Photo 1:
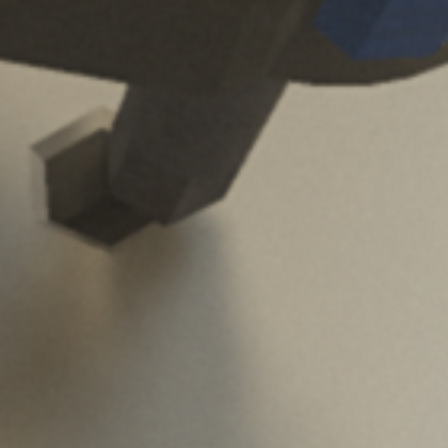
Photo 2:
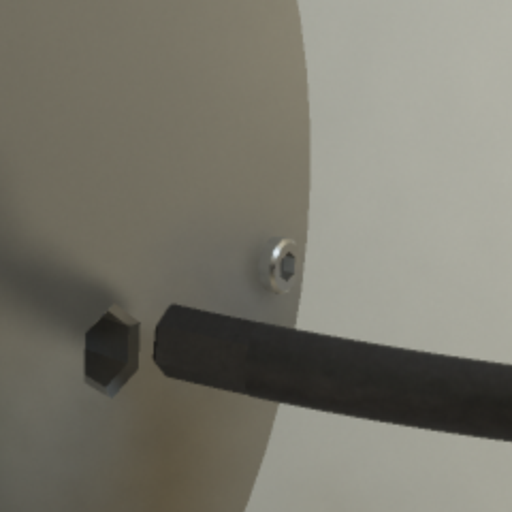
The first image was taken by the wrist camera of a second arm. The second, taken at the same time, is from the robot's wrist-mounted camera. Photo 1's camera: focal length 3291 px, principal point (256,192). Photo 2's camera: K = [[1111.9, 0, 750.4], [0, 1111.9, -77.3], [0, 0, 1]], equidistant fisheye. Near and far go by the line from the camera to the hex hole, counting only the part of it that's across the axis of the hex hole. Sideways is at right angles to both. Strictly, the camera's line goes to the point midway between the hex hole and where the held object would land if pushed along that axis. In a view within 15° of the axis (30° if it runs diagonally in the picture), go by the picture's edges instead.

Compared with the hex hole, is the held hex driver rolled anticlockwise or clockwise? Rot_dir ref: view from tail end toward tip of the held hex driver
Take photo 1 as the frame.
clockwise
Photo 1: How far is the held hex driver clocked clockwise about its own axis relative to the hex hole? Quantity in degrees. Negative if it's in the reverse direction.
5
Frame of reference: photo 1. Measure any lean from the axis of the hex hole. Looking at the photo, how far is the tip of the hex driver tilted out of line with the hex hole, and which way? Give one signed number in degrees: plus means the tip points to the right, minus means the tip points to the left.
-8°
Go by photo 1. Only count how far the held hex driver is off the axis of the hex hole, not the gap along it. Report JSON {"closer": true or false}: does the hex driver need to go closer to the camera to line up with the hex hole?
{"closer": false}
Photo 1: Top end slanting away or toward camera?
toward
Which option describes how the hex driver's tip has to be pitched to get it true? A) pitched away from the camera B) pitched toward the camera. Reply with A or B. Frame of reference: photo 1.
B
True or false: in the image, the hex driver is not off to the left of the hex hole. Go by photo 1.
True
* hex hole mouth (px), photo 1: (106,179)
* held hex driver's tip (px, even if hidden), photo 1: (166,165)
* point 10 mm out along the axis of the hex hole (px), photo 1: (104,86)
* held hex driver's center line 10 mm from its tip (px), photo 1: (193,110)
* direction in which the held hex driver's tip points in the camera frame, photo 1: [-0.17, 0.29, 0.94]
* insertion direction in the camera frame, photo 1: [-0.03, 0.51, 0.86]
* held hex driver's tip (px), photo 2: (164,339)
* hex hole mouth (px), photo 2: (112,351)
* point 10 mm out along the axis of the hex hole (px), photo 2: (190,377)
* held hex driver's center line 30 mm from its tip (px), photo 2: (454,395)
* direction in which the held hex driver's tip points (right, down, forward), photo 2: [-0.99, -0.13, -0.10]
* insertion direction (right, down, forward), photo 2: [-0.98, -0.07, 0.16]
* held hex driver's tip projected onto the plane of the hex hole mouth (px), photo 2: (133,329)
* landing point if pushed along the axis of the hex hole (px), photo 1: (165,203)
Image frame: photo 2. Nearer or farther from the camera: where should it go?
nearer
